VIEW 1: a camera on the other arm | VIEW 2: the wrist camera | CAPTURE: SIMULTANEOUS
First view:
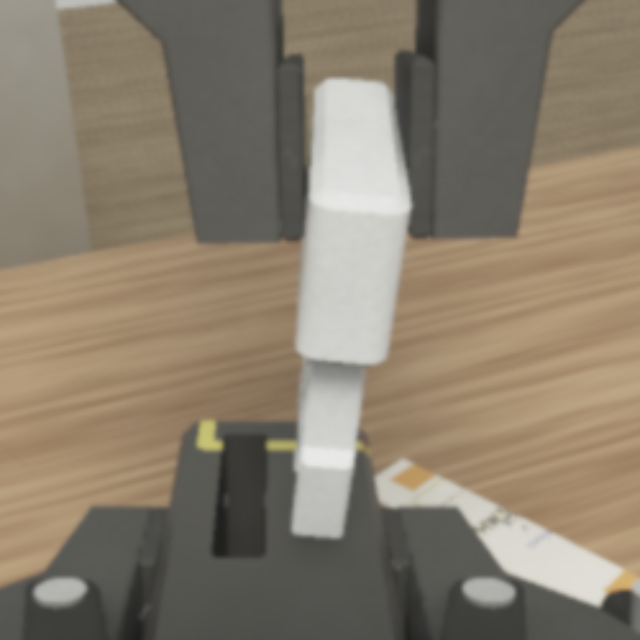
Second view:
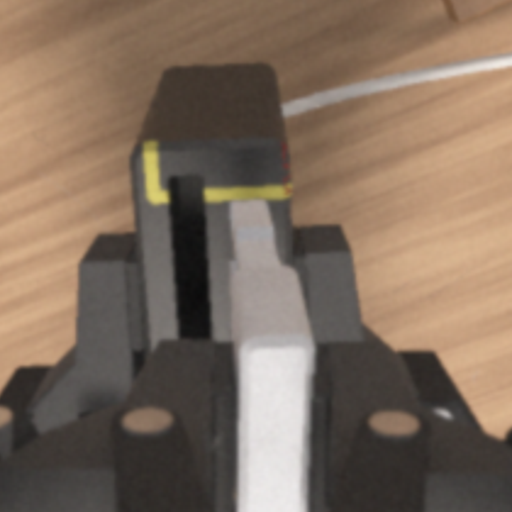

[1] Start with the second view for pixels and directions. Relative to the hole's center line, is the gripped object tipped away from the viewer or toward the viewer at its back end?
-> Away
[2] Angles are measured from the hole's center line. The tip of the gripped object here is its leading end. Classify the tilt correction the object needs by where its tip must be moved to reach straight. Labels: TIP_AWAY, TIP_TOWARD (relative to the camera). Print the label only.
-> TIP_AWAY
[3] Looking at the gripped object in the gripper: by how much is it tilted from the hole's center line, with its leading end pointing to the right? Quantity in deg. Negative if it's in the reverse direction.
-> -5.1
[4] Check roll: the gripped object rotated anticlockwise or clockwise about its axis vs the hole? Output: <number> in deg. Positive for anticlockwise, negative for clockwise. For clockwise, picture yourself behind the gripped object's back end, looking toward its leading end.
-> -2.4
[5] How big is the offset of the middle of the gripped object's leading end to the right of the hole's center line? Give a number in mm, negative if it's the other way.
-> 9
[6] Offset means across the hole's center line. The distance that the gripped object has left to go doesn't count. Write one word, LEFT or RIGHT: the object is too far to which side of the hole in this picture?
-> RIGHT
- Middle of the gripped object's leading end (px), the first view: [318, 461]
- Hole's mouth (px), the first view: [242, 489]
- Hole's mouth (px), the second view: [190, 263]
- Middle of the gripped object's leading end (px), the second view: [247, 274]
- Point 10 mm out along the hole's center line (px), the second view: [187, 289]
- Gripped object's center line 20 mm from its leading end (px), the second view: [260, 355]
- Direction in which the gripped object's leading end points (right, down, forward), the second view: [-0.10, -0.49, 0.87]
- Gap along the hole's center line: 4 mm
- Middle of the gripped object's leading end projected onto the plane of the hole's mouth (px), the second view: [247, 264]
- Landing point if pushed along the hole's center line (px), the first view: [318, 491]
